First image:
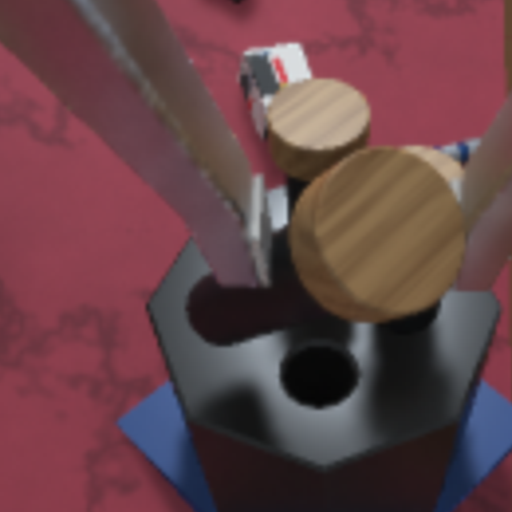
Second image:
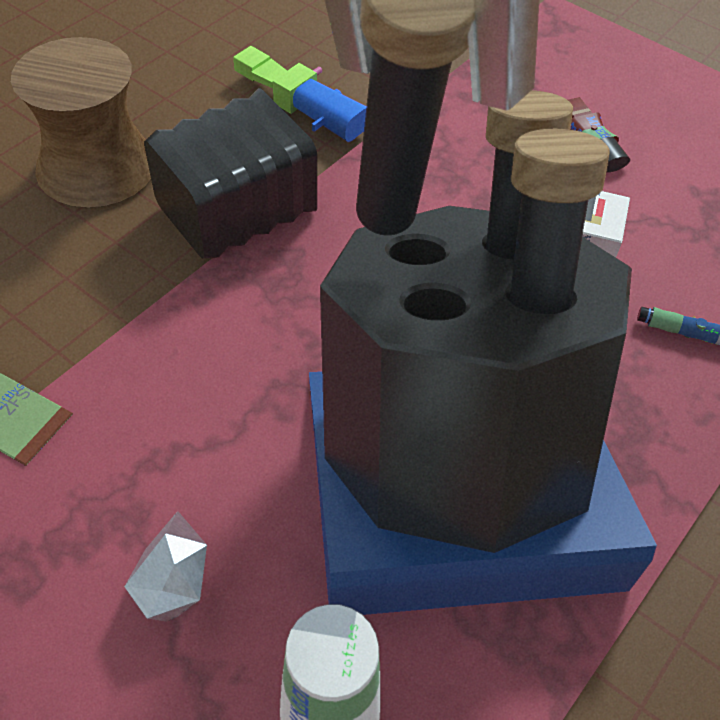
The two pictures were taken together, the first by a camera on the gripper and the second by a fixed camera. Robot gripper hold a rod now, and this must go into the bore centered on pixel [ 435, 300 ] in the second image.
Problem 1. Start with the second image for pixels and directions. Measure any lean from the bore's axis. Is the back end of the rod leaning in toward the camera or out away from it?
toward
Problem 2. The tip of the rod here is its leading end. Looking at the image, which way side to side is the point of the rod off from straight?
Left
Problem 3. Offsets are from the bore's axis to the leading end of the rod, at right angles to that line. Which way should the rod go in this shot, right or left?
It should go right.
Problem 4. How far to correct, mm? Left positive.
-15.3 mm
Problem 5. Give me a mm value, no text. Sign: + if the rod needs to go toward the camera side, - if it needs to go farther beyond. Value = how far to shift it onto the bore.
17.7
